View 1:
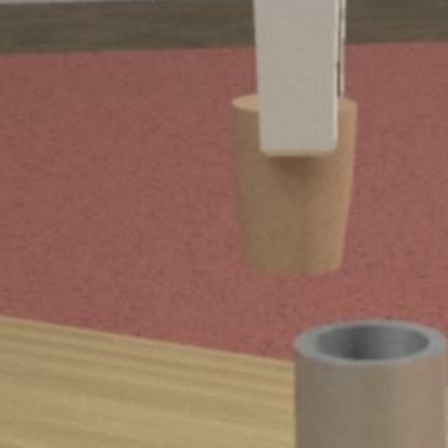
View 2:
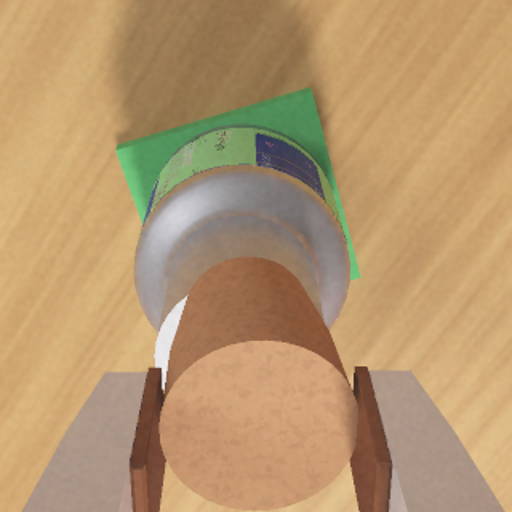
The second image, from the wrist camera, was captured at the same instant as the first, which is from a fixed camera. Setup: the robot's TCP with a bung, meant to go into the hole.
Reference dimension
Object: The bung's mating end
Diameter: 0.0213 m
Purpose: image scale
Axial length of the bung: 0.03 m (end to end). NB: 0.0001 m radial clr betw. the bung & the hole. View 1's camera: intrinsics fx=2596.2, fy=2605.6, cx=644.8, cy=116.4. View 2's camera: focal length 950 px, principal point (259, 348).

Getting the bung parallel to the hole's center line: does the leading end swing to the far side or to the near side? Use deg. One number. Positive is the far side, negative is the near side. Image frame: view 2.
1

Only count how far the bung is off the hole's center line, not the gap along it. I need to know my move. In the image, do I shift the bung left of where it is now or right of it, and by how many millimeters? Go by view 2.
Left of it, 1 mm

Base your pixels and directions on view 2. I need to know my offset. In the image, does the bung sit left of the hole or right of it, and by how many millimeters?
Right of it, 1 mm

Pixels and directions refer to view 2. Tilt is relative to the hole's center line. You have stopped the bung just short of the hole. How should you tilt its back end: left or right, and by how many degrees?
Left, 2°

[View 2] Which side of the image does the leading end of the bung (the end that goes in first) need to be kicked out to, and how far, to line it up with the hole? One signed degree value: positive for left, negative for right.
-2°

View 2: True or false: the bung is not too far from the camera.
True

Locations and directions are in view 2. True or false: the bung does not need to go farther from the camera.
False
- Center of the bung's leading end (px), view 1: (291, 264)
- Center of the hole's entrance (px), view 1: (370, 342)
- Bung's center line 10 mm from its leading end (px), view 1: (292, 210)
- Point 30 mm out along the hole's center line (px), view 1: (370, 184)
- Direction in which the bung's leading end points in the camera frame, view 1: [-0.04, 0.98, 0.17]
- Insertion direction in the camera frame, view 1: [-0.02, 0.98, 0.22]
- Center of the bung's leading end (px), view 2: (247, 315)
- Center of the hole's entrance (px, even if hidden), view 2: (242, 359)
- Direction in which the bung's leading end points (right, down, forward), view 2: [-0.06, -0.46, 0.88]
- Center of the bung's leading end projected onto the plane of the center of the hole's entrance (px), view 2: (246, 276)
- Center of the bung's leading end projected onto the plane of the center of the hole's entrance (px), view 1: (292, 341)

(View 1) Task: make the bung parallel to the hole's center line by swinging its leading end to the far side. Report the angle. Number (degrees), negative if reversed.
2

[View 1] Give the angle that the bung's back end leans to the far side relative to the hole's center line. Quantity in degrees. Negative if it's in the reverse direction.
2
